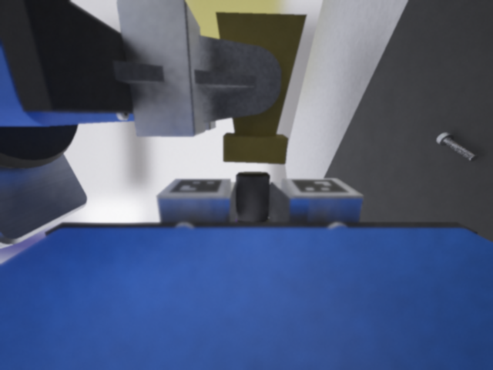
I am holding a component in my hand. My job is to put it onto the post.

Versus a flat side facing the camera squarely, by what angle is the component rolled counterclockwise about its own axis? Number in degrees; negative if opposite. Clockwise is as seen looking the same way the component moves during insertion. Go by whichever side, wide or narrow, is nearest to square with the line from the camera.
2
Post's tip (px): (252, 172)
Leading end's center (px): (253, 159)
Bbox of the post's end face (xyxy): [238, 171, 267, 173]
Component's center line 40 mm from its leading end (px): (259, 40)
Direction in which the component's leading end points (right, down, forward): [-0.03, 0.94, 0.35]
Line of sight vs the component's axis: 78°
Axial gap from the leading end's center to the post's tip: 5.9 mm
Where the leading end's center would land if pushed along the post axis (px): (253, 173)
